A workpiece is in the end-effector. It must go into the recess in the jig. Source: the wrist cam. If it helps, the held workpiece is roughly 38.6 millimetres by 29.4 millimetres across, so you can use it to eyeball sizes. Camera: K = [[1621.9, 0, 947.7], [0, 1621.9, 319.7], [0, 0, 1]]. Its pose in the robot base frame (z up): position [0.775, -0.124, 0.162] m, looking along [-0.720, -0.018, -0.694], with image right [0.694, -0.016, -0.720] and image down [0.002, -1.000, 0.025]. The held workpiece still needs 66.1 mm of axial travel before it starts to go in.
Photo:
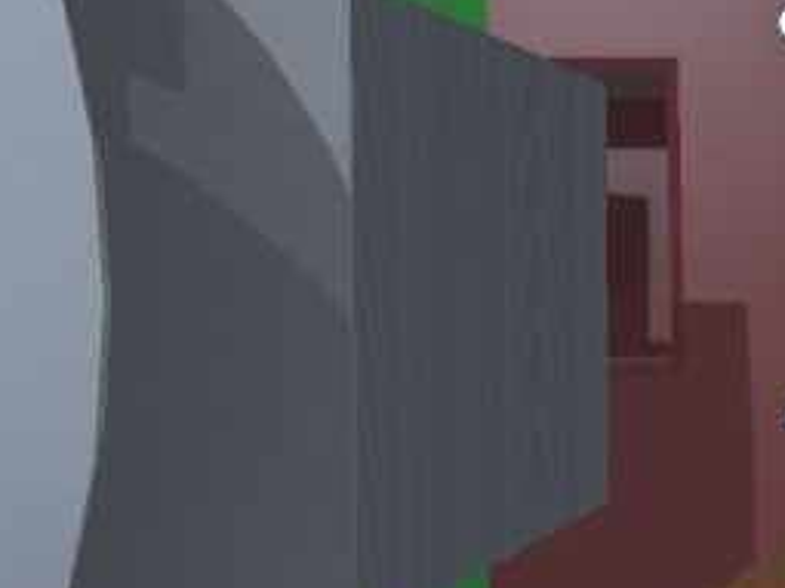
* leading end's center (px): (451, 293)
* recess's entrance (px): (553, 219)
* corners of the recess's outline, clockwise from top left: (434, 72), (664, 70), (671, 363), (441, 368)
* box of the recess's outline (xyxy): [434, 70, 671, 368]
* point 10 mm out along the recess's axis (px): (541, 215)
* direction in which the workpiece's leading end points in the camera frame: [0.05, -0.03, 1.00]
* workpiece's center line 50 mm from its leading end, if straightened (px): (275, 290)
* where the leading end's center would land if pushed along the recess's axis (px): (559, 295)

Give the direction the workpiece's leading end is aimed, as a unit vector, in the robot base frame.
[-0.69, 0.01, -0.73]

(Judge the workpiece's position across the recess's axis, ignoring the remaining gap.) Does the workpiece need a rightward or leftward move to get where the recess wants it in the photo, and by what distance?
Leftward, 1 mm

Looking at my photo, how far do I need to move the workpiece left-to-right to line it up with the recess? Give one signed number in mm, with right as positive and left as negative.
-1 mm

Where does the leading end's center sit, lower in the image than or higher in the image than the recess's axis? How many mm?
lower, 10 mm

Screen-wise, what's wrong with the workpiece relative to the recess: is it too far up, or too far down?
It's too far down on the screen.

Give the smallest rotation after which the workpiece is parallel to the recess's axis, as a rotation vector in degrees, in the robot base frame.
[-1, 8, 1]

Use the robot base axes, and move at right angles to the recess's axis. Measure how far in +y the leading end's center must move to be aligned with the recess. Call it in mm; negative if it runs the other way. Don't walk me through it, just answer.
10

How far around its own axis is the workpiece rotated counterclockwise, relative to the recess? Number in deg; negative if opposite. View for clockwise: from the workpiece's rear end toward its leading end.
-1

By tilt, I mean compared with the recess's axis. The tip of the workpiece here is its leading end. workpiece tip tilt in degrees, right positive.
8

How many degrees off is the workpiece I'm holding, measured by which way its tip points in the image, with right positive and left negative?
8°

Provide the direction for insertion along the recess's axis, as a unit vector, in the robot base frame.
[-0.78, 0.00, -0.63]
